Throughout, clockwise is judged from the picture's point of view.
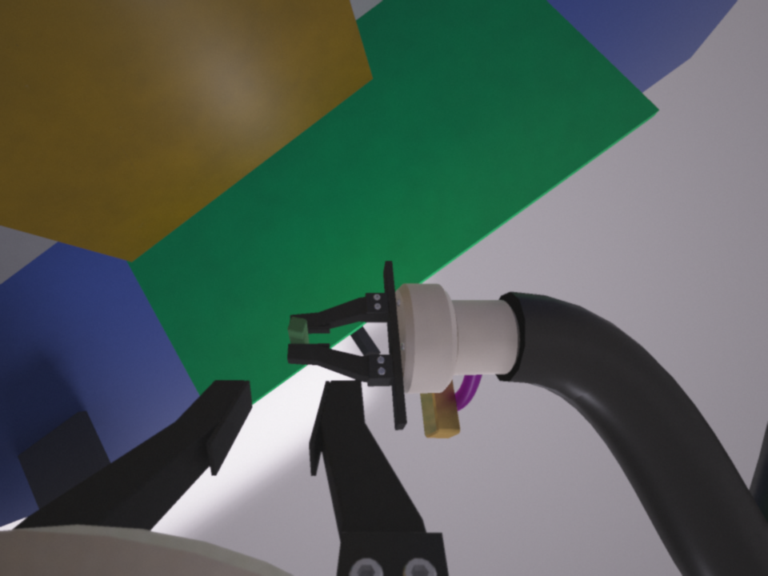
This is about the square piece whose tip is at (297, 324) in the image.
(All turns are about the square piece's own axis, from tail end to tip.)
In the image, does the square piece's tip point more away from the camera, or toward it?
toward
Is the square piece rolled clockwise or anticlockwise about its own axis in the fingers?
clockwise
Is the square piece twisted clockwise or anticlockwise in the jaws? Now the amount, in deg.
clockwise, 13°
